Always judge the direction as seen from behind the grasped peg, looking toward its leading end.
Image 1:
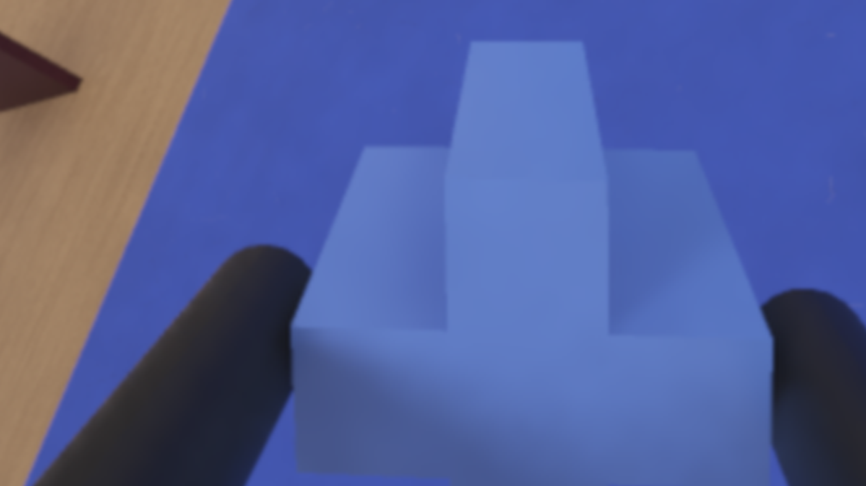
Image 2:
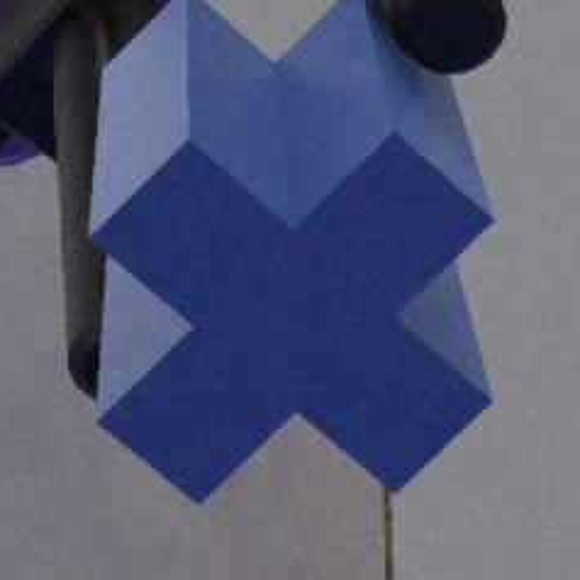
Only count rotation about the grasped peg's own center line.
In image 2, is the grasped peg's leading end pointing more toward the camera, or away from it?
toward
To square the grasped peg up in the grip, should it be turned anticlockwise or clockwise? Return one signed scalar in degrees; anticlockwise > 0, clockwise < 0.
-3
